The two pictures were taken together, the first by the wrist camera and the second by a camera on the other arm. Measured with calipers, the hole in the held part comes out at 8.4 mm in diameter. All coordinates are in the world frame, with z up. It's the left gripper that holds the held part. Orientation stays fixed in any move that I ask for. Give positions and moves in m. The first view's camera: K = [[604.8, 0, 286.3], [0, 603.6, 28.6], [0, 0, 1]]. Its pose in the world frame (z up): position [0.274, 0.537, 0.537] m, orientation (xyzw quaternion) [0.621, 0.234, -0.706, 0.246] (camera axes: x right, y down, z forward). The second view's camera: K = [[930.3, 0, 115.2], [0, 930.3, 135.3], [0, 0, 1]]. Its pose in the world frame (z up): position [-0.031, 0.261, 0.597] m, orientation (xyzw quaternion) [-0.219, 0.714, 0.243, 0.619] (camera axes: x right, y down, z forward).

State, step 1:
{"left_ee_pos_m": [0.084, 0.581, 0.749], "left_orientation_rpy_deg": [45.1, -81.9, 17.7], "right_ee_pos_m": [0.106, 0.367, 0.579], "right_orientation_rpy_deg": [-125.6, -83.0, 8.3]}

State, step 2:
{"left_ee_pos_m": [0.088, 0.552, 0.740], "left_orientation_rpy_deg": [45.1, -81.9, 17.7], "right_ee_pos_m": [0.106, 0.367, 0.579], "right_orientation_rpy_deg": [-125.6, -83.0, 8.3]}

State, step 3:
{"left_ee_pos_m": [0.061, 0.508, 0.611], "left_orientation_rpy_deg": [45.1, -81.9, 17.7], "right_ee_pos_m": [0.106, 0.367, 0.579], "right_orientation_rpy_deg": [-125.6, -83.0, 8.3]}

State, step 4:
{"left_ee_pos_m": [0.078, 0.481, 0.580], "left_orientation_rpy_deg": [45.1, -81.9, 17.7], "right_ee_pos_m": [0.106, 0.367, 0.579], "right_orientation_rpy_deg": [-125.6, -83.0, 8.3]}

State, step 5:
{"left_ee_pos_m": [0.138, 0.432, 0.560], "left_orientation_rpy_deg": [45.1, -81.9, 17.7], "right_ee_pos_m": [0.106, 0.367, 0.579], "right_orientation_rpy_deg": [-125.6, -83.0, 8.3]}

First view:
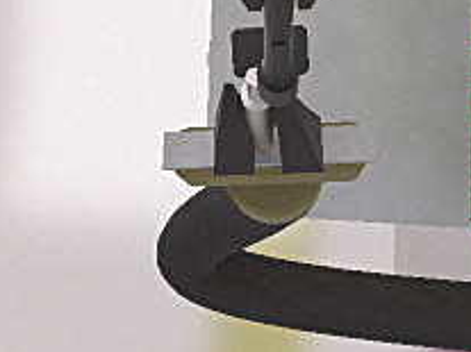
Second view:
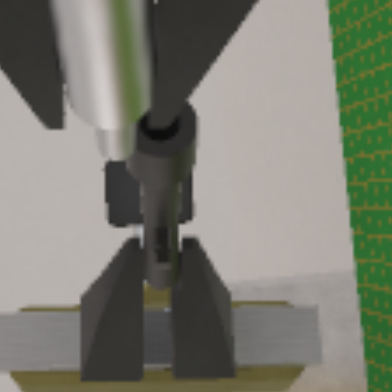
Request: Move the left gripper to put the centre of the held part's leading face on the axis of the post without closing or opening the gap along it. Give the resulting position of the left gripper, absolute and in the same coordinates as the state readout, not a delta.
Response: [0.133, 0.436, 0.569]
